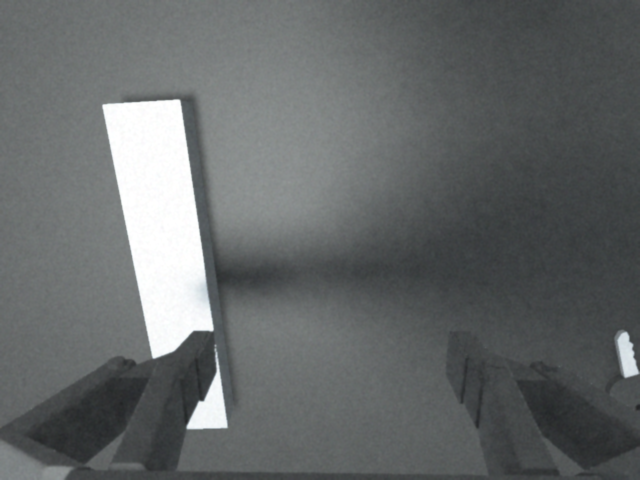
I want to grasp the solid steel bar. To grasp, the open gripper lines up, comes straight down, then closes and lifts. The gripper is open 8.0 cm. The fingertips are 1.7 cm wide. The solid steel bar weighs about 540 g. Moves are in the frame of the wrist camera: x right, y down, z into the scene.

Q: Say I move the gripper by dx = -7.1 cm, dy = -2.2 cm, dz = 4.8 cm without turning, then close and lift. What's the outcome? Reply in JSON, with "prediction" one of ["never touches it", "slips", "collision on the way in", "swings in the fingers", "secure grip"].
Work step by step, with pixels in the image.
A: Open fingertips: (91, 275) and (261, 275)
Their height above the table: 0.6 cm
Way in: clear.
The fingers overlap it by 0.9 cm from their tips.
Width at the pads: 3.0 cm
Once gripped, the pads press on it head-on.
Weight: about 540 g
Center of mass: (178, 279), 0.1 cm horizontally from the middle of where it's gripped
The pads can hold that.
Answer: {"prediction": "secure grip"}
